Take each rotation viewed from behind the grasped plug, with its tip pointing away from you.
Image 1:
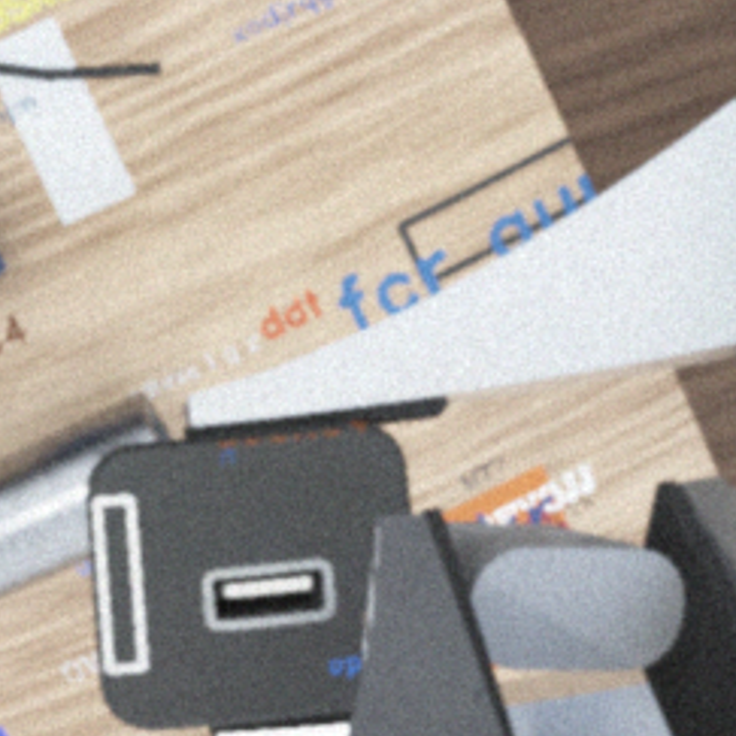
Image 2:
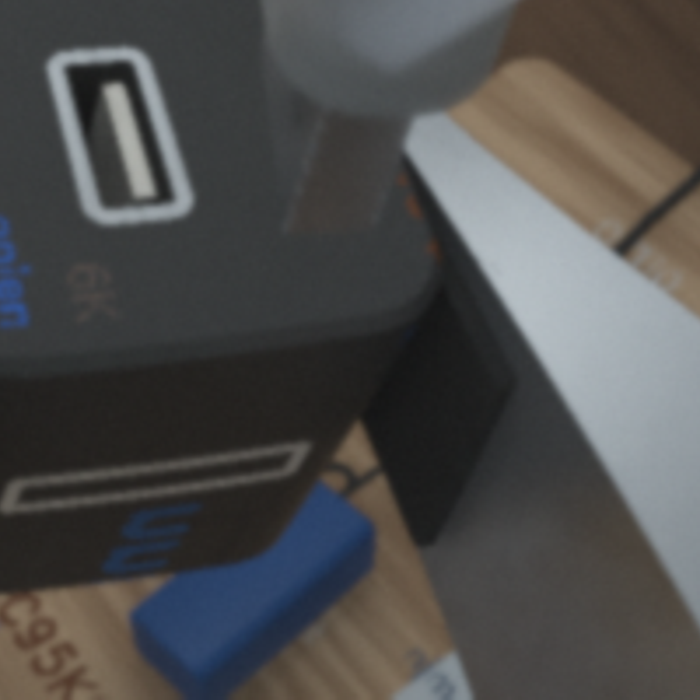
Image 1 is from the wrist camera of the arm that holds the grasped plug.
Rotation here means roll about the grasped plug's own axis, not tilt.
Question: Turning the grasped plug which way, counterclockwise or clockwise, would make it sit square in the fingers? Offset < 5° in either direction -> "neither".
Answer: counterclockwise

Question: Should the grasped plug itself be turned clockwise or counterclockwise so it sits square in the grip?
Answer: counterclockwise

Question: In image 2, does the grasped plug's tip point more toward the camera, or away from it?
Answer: away
